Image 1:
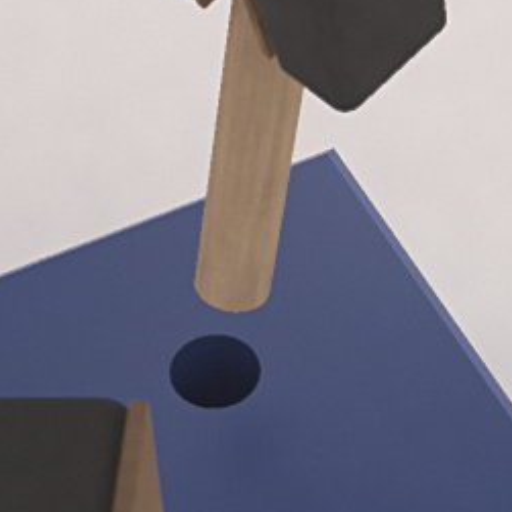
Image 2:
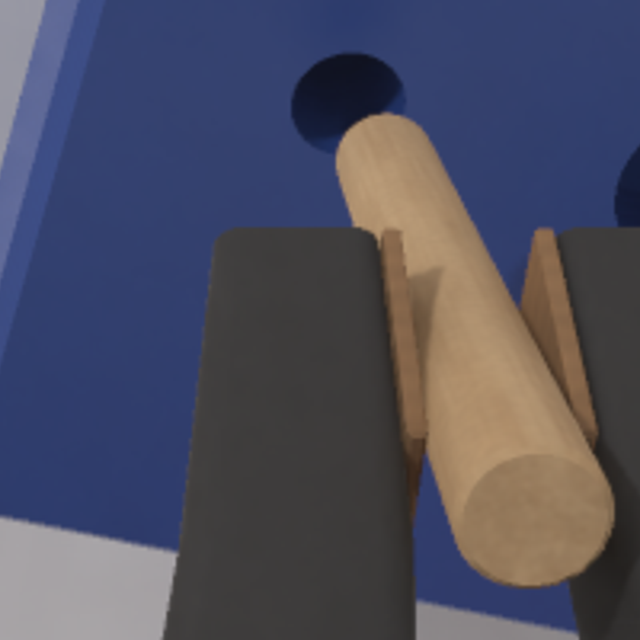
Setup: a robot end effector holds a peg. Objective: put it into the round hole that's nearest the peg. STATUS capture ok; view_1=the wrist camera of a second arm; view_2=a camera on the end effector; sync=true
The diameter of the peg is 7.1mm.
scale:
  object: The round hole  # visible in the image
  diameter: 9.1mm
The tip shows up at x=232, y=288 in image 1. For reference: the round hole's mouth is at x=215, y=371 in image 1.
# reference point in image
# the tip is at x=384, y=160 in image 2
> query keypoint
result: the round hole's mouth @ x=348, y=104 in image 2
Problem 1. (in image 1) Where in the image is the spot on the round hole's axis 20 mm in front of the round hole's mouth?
x=205, y=242
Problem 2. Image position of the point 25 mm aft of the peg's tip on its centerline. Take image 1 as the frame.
x=264, y=73
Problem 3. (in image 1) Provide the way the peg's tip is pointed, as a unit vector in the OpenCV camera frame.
[-0.17, 0.71, 0.69]
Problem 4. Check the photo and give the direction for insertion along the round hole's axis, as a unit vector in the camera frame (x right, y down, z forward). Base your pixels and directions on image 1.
[-0.04, 0.59, 0.81]
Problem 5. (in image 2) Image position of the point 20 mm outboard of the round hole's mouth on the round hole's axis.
x=380, y=233
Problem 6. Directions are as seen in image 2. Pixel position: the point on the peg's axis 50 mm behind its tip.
x=506, y=451
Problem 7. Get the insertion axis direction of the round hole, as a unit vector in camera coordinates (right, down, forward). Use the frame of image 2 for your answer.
[-0.02, -0.49, 0.87]
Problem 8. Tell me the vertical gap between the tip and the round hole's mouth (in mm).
13 mm
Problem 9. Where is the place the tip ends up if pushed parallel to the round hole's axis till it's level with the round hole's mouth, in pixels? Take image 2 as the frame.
x=363, y=83
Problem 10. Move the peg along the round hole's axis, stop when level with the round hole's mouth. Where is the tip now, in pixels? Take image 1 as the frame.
x=236, y=367
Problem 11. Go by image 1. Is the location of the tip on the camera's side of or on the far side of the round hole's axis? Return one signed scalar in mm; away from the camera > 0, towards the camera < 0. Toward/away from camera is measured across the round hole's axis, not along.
0
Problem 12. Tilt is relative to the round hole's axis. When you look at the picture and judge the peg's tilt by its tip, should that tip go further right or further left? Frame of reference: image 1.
The tip should go further right.
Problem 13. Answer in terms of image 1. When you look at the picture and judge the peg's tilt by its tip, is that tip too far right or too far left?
The tip is too far left.
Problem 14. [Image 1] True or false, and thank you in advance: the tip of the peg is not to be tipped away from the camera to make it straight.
False
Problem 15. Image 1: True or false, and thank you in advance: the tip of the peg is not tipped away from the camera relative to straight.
True
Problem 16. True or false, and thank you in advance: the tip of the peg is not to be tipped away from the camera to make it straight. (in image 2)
True
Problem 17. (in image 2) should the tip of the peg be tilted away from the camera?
no
